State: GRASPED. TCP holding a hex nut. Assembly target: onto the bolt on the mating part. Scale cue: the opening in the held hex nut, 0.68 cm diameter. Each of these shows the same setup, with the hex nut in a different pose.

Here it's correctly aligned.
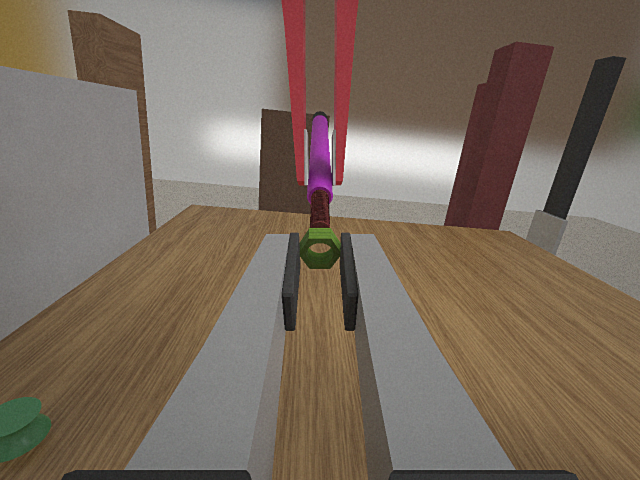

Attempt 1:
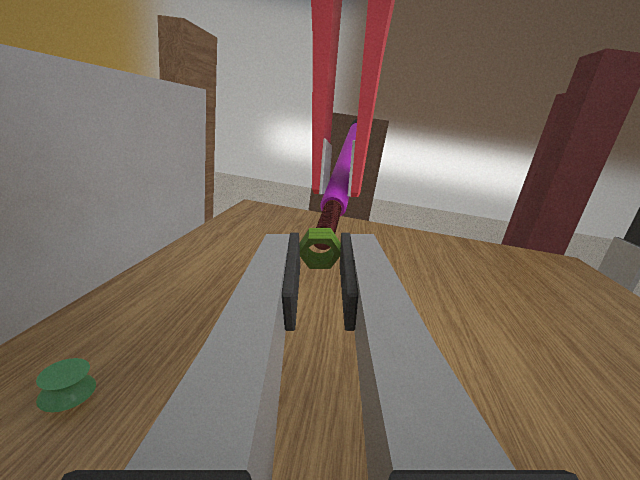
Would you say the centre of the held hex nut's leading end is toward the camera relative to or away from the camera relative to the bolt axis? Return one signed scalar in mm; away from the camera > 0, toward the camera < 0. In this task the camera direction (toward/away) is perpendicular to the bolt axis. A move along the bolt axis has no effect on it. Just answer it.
-2

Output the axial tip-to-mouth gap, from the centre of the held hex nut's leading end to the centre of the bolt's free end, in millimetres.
4 mm

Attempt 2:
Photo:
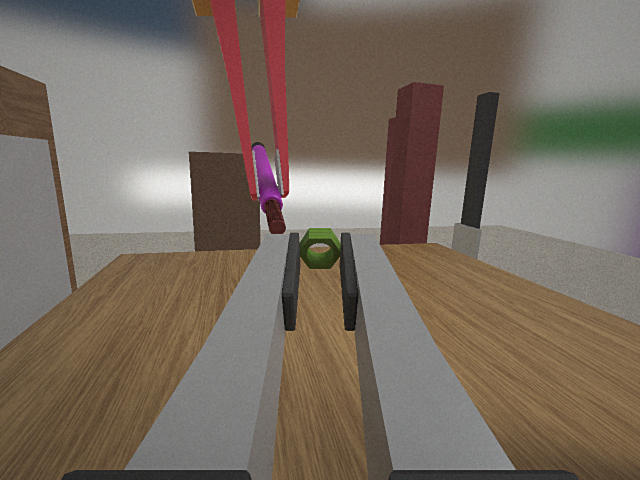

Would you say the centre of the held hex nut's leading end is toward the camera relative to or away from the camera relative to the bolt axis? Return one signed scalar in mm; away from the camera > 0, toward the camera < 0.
-4

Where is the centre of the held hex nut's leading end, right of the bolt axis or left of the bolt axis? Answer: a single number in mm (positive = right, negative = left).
11

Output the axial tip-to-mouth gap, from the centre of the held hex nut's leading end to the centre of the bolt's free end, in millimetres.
25 mm

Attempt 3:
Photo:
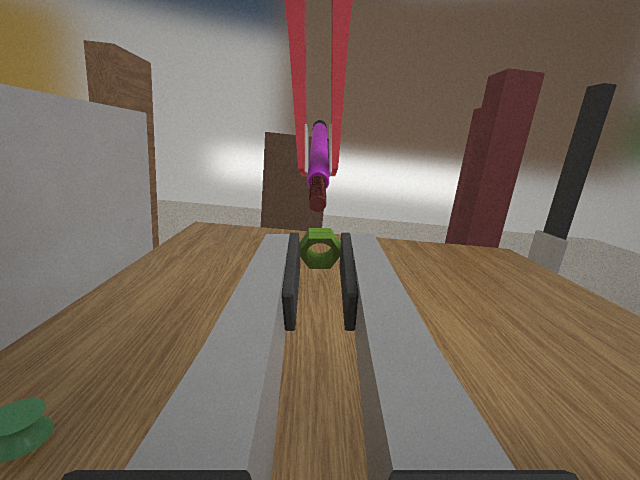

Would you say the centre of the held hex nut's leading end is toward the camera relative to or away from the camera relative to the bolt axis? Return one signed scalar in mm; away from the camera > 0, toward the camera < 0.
1

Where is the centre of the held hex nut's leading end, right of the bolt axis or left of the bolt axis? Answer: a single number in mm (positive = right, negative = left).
1

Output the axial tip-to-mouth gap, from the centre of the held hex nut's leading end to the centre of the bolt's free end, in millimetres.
23 mm

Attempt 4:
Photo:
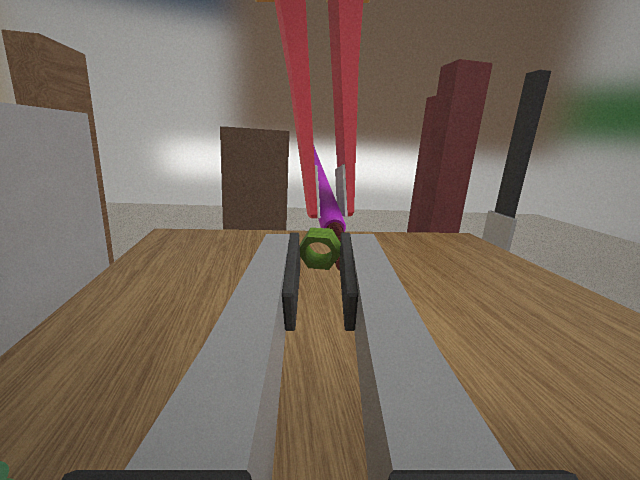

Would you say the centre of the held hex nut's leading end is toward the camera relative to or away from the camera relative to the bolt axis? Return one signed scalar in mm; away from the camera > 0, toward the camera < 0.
-11

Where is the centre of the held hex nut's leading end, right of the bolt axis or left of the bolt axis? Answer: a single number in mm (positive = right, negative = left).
-5

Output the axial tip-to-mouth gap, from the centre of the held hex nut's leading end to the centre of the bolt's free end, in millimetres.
3 mm

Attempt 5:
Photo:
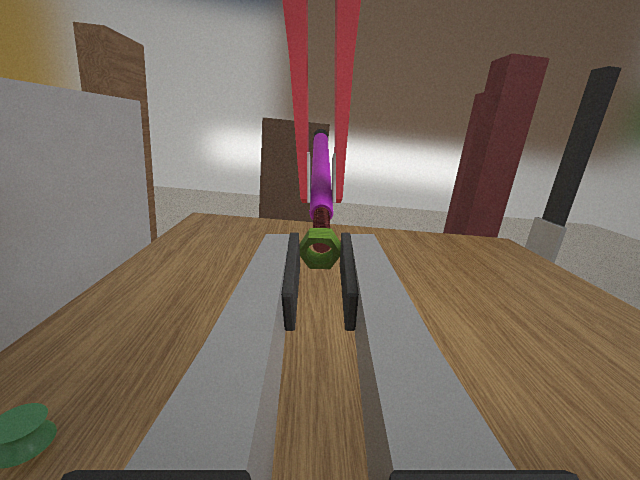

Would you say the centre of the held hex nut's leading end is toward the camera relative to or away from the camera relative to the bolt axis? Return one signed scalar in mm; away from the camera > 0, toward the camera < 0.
-9

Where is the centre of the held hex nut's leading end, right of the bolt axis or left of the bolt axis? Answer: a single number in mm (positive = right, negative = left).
0

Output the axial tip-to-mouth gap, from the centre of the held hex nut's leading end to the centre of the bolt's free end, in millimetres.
11 mm

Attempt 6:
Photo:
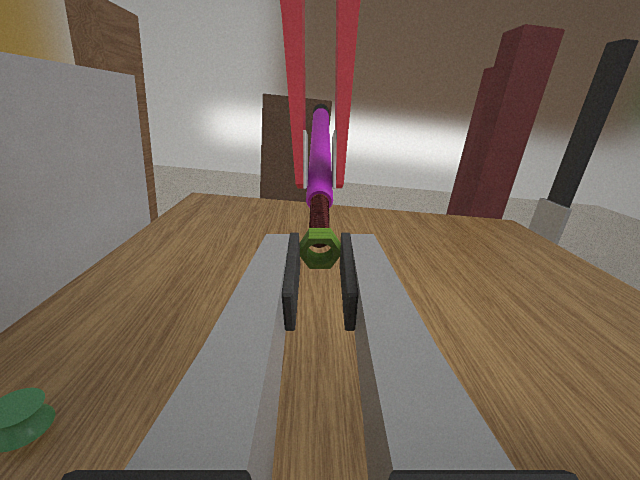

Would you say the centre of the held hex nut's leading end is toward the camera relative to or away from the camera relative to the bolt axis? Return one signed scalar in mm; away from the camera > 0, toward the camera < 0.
0

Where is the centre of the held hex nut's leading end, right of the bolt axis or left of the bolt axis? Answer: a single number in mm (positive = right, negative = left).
0

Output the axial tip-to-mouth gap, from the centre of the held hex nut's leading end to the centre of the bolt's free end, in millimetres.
1 mm

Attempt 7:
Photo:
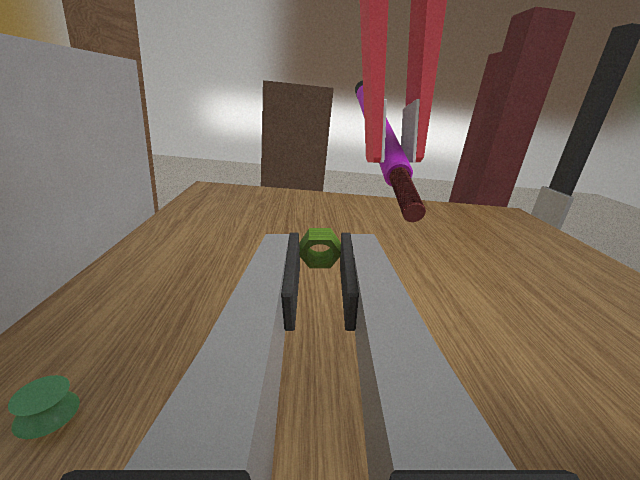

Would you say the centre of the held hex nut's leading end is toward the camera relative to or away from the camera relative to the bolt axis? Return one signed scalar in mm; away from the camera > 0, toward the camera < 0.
2

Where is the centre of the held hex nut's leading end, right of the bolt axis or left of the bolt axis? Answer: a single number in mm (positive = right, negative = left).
-25

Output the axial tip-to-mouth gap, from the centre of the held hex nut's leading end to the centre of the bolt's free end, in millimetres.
2 mm
